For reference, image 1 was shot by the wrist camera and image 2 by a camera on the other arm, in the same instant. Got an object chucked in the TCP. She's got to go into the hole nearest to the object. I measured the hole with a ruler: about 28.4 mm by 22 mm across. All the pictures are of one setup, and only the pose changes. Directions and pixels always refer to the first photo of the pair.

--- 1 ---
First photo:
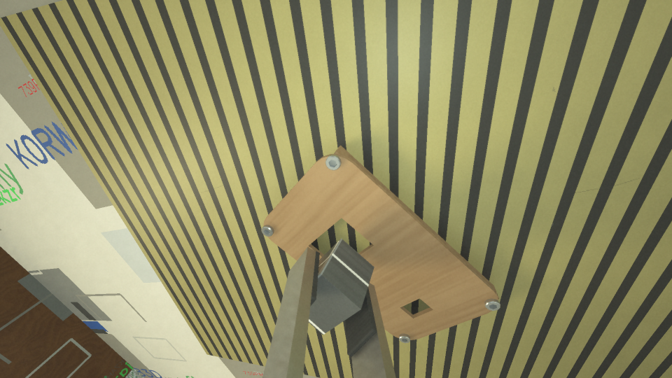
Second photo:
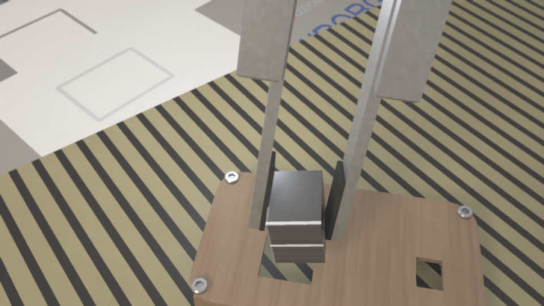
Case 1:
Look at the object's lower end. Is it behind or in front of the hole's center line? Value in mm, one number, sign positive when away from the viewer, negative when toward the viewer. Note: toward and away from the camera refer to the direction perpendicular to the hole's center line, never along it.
1.4

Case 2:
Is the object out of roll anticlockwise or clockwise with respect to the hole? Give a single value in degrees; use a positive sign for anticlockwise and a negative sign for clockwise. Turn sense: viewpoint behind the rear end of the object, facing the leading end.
5

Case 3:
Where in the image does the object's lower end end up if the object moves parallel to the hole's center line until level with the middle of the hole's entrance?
[346, 249]

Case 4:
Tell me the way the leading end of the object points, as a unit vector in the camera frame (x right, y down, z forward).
[0.34, -0.37, 0.87]

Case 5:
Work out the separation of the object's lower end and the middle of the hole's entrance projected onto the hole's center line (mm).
12.2 mm

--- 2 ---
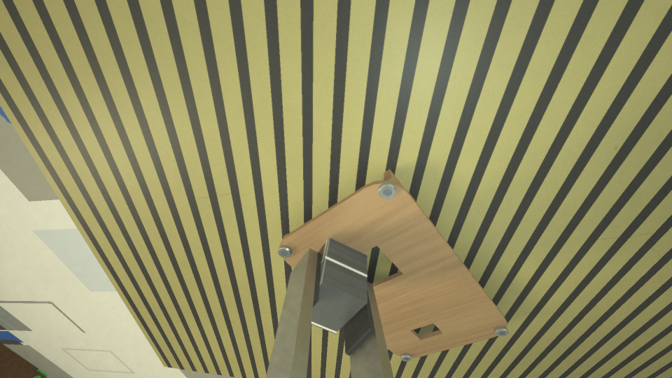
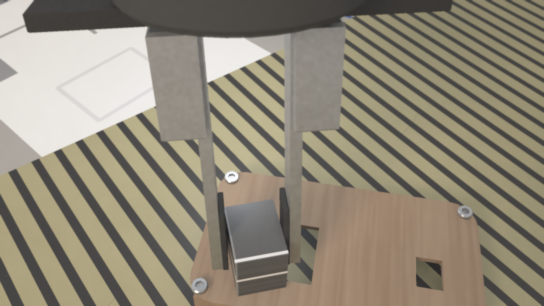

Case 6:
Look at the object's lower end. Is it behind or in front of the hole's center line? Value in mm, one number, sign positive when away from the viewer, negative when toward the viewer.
-4.2

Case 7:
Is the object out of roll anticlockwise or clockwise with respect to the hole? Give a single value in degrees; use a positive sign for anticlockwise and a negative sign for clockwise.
23

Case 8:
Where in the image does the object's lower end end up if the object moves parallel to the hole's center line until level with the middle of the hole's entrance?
[334, 263]

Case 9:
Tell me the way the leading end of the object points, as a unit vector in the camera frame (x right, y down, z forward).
[0.10, -0.51, 0.86]

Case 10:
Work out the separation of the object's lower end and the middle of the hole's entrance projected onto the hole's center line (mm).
0.2 mm
